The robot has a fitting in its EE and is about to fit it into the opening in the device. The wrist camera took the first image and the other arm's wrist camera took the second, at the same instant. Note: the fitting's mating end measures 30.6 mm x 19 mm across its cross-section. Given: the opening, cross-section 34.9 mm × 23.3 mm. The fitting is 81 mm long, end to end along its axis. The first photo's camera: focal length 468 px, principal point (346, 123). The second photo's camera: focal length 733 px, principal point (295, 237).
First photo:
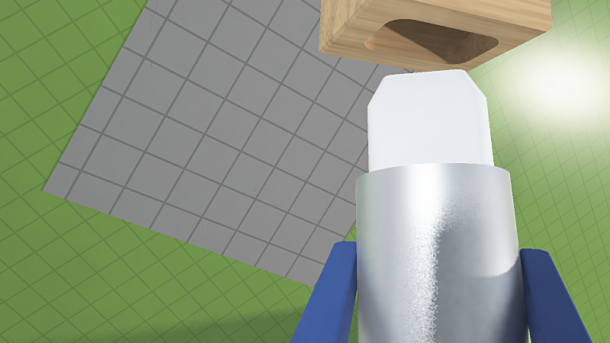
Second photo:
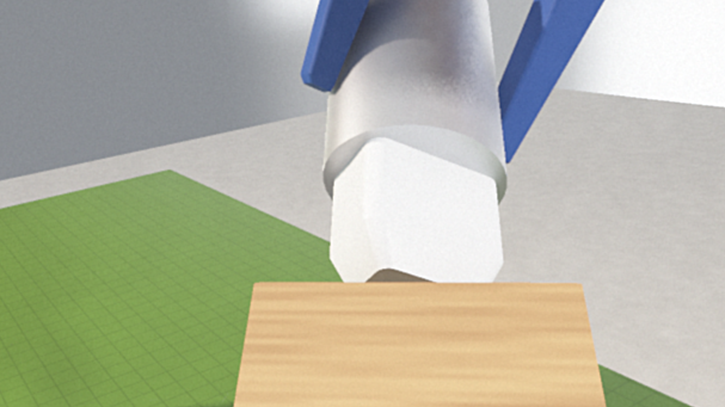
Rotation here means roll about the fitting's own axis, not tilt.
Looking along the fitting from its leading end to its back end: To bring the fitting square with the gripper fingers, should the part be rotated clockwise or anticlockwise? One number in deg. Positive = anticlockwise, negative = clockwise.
0
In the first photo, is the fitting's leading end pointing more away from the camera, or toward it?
Away
